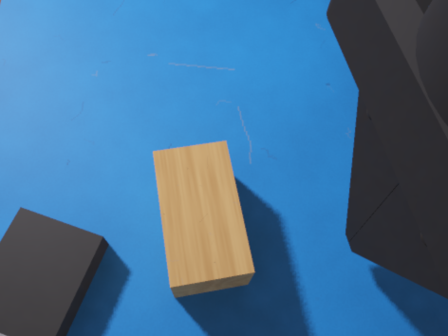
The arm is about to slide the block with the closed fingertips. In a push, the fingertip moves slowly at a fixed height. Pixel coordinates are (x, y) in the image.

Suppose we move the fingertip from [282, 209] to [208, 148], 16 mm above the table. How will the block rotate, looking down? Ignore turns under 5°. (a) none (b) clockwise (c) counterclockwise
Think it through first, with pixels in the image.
In the image, it goes mostly left.
The center of mass is at [200, 218].
The push's line passes above the center of mass.
Pushing left, above the center of mass, turns it counterclockwise.
Answer: c
